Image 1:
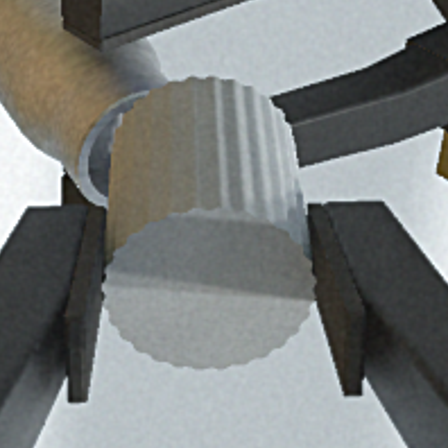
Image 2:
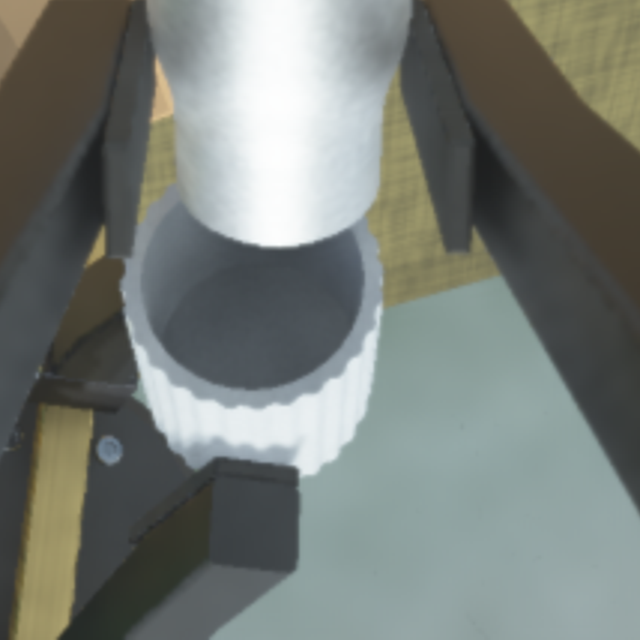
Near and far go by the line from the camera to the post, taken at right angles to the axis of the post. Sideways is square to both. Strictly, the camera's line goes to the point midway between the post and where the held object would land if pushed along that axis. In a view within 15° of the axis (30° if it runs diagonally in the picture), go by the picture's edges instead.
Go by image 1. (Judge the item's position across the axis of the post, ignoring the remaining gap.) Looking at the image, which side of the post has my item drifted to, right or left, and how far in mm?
Right, 6.8 mm

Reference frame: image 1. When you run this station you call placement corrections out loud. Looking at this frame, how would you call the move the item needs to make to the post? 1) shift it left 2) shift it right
1

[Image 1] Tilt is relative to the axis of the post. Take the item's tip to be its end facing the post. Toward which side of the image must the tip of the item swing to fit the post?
Left

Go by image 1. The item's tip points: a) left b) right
b

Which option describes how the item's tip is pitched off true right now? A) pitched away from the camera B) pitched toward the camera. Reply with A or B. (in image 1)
A

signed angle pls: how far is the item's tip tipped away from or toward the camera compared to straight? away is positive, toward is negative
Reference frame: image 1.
+15°

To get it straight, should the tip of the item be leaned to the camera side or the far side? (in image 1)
Lean it 15° to the camera side.
